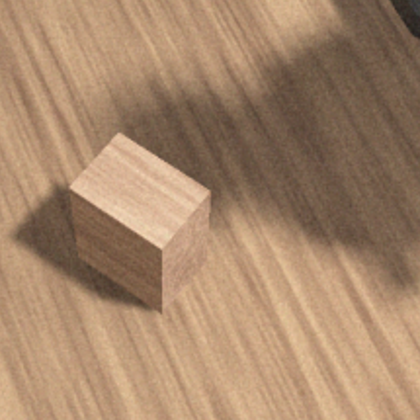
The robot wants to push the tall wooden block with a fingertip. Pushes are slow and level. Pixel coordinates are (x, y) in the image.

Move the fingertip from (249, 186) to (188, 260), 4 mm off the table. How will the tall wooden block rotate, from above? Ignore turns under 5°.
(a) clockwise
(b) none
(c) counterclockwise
a
